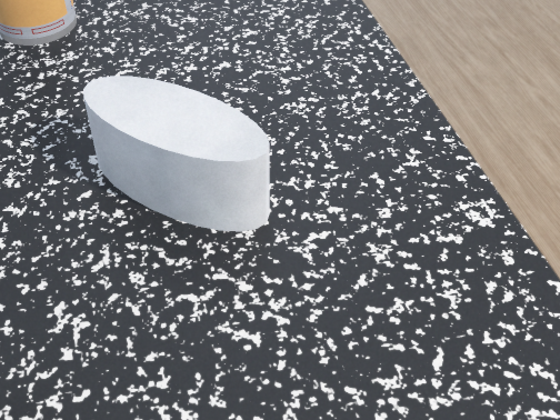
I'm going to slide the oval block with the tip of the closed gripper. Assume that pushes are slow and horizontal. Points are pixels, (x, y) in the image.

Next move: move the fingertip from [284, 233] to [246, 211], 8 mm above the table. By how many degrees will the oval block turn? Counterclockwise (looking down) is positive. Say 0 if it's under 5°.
0
